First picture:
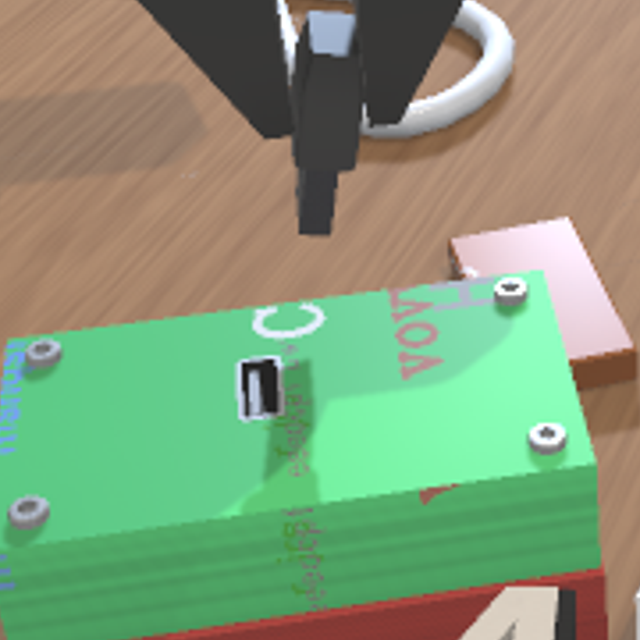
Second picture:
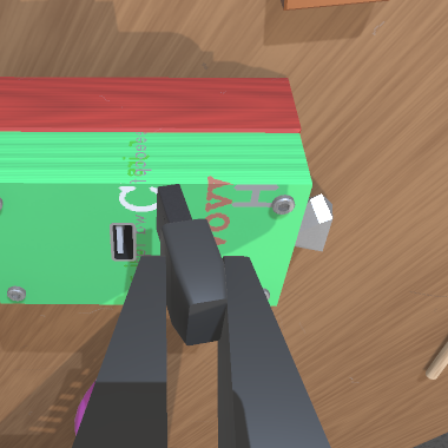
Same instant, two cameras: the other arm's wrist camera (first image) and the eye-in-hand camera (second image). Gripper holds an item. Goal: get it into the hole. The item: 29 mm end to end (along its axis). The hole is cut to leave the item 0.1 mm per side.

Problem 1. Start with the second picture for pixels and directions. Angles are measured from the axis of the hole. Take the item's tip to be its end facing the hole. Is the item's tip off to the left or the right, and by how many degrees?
The left, 12.2°

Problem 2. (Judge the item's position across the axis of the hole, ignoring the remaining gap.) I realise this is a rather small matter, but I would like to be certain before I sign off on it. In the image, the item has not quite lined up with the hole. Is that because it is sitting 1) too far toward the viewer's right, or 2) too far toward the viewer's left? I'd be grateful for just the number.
1

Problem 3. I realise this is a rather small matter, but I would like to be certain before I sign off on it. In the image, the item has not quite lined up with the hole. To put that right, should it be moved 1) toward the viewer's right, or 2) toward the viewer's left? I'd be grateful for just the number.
2

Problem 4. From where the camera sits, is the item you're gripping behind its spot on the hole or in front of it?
In front
